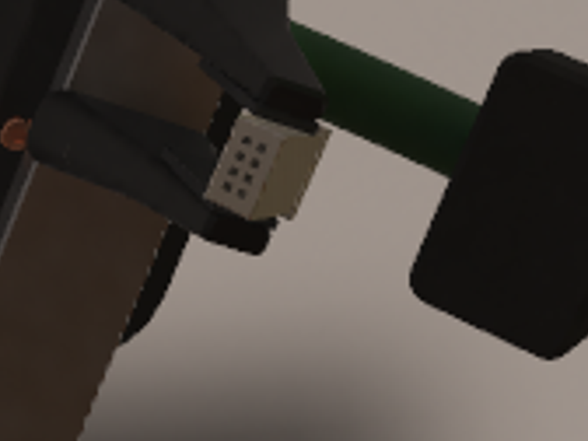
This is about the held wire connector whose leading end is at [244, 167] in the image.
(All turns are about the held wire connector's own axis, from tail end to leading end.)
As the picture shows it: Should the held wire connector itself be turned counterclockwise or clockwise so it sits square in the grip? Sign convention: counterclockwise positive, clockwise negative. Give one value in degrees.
0
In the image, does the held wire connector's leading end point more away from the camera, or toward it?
Toward
